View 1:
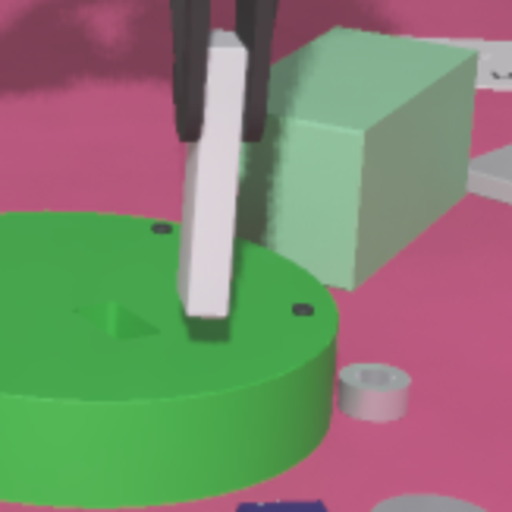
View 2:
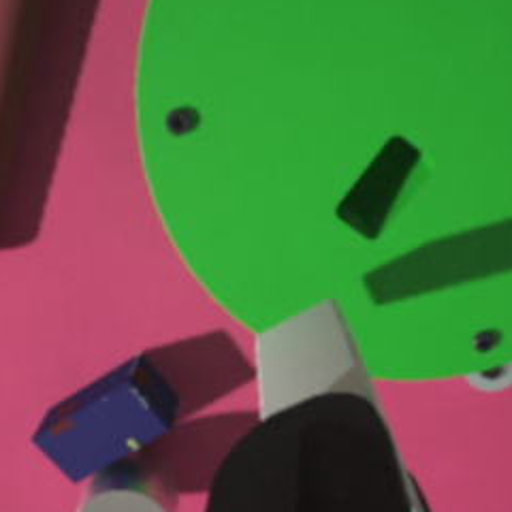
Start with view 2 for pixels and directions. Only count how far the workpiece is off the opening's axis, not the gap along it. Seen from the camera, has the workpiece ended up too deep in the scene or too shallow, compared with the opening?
Too deep
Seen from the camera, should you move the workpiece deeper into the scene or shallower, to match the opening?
Shallower
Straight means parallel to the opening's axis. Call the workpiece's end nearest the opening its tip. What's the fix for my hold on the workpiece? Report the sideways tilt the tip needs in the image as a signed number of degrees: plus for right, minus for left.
3°
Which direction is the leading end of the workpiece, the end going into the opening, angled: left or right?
left
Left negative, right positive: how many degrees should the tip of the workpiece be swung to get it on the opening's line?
3°
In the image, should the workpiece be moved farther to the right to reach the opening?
Yes
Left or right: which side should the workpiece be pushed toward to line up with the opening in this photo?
right
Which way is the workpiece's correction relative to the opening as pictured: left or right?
Right
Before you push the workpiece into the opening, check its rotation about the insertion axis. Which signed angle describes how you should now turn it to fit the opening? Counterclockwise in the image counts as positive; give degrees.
+26°
